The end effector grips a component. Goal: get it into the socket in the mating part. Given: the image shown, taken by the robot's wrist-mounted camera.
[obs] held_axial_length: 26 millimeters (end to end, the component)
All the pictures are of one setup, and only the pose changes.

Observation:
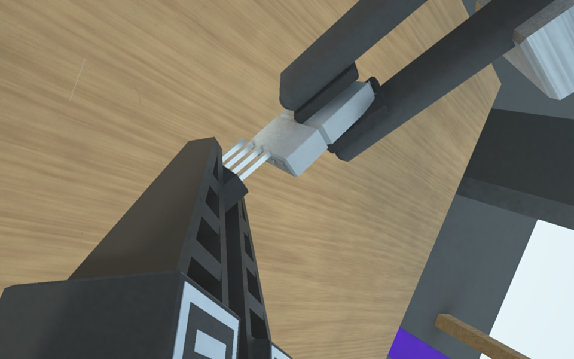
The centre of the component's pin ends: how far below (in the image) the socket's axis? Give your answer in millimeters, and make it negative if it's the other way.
-3.9

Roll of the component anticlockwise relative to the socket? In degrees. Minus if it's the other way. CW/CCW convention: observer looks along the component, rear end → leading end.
-1

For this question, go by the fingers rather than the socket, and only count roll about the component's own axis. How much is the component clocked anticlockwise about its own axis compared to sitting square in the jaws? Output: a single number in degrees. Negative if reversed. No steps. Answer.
20

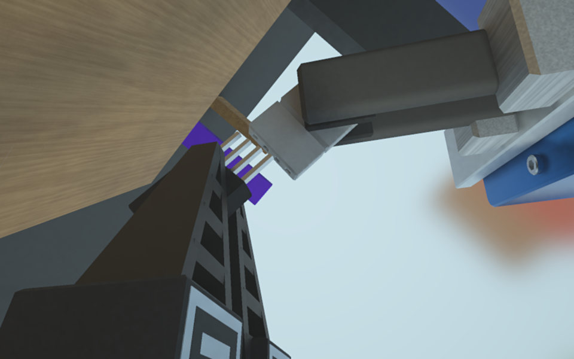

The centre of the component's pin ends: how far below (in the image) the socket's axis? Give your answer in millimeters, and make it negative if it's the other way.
-3.6

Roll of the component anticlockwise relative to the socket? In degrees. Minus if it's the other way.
30

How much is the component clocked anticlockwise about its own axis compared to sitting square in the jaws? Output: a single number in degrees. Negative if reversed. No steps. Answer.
3

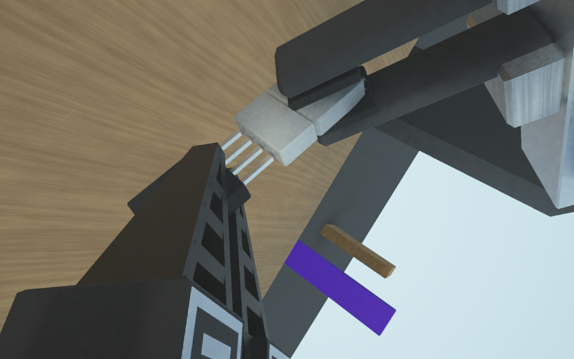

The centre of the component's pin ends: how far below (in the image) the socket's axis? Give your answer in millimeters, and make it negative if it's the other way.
0.0

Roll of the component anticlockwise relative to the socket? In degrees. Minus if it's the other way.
0

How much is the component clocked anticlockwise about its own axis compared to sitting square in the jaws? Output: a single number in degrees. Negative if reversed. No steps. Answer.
0

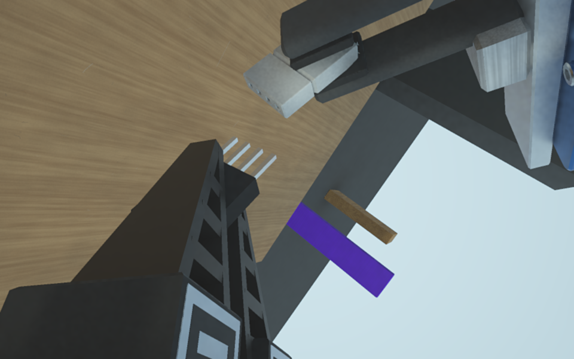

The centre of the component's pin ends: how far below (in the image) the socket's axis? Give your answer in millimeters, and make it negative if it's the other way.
7.3

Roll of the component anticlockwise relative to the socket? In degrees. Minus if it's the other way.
4

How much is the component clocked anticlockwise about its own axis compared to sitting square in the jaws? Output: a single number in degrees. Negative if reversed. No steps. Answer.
-1
